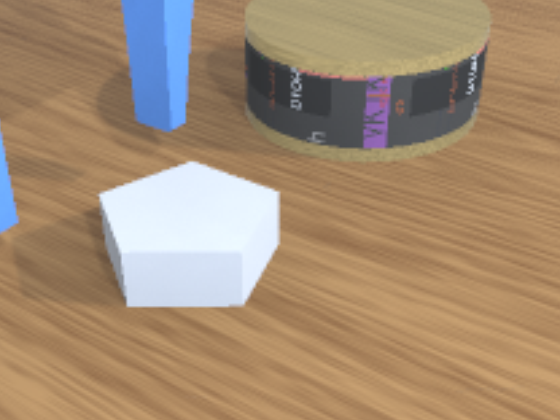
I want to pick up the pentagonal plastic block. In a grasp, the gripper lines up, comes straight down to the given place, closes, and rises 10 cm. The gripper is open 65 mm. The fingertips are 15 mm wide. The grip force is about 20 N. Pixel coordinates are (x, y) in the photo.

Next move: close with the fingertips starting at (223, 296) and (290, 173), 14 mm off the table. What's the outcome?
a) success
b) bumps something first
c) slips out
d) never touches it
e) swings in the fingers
a
